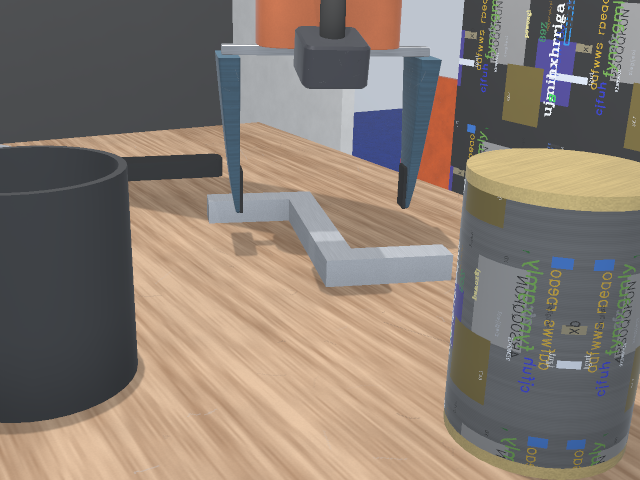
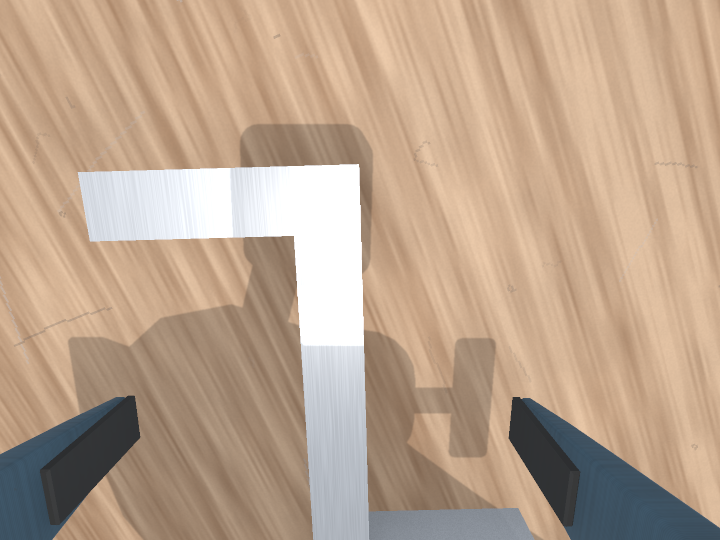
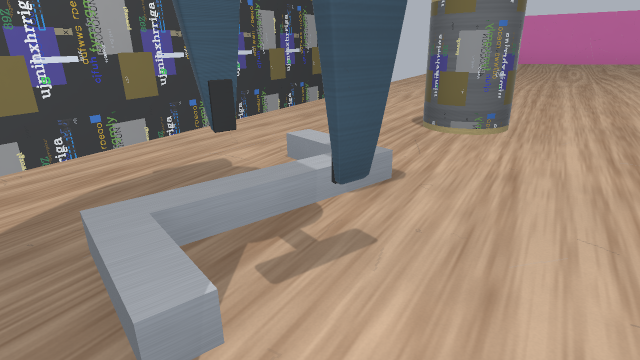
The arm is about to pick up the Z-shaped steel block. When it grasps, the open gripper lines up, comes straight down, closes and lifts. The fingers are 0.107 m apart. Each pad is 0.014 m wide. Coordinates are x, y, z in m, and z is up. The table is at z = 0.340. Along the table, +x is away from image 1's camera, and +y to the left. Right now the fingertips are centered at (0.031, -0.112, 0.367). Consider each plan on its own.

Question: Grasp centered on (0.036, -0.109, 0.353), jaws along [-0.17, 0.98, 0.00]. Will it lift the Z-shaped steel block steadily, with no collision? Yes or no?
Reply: Yes

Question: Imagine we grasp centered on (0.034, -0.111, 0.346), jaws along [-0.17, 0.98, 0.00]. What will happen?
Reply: It's held firmly, and lifts cleanly.

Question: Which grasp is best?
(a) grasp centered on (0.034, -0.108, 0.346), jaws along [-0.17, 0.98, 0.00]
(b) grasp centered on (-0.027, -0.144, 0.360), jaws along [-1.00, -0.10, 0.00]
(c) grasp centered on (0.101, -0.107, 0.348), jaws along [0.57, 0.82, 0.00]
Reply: (a)

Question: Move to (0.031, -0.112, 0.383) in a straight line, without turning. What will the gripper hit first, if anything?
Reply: Nothing

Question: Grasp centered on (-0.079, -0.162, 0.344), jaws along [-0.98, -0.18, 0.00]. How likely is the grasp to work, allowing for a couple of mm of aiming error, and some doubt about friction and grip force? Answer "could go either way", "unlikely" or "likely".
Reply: unlikely

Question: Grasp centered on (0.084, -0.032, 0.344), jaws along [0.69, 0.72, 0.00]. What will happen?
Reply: A finger hits the pan on the way in.
